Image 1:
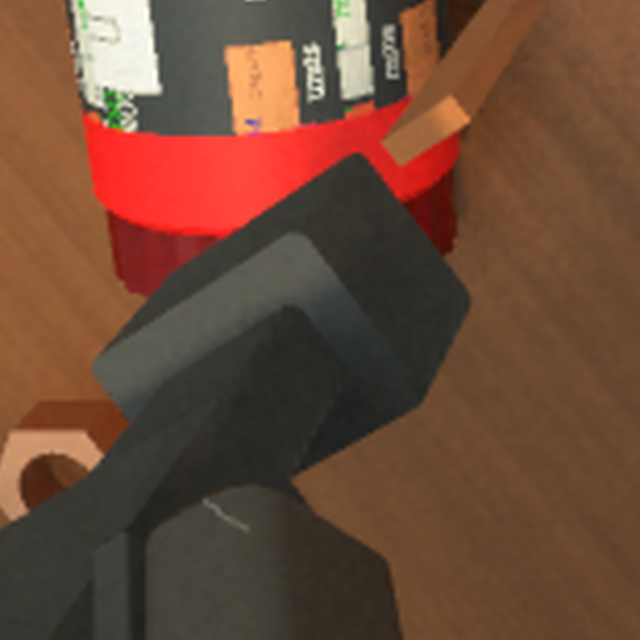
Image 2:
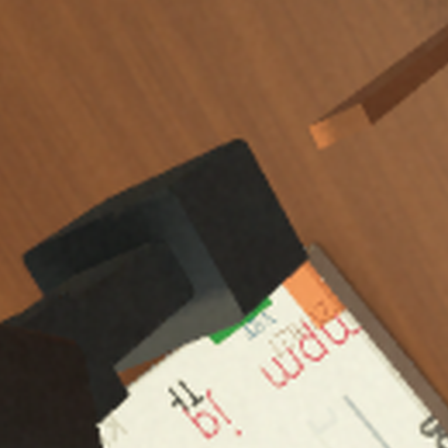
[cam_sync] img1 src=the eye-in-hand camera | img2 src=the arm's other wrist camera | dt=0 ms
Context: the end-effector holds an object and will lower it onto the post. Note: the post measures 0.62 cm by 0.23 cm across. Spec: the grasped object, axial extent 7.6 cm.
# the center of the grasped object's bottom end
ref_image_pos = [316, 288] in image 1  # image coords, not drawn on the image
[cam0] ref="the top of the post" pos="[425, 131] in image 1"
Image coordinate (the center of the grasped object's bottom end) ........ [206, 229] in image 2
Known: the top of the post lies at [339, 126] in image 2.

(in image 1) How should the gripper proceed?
It's lined up and straight, so push it straight on.
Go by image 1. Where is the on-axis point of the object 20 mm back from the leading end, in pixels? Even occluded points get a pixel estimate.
[206, 447]
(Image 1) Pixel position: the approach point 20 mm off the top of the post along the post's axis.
[354, 233]
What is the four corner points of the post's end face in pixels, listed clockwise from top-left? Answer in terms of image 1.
[380, 141], [451, 95], [470, 121], [399, 167]
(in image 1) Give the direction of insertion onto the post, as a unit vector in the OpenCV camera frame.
[0.37, -0.35, 0.86]
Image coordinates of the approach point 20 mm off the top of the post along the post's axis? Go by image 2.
[252, 194]
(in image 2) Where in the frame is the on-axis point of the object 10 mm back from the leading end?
[147, 275]
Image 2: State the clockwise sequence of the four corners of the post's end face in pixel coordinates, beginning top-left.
[308, 127], [360, 103], [371, 125], [319, 149]
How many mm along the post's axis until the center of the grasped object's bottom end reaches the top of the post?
28.8 mm
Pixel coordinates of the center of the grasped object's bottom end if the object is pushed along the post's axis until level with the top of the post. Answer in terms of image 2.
[339, 126]
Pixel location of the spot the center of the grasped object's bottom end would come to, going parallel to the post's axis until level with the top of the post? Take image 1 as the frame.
[425, 131]
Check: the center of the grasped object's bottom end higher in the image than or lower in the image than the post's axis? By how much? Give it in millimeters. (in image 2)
0.0 mm
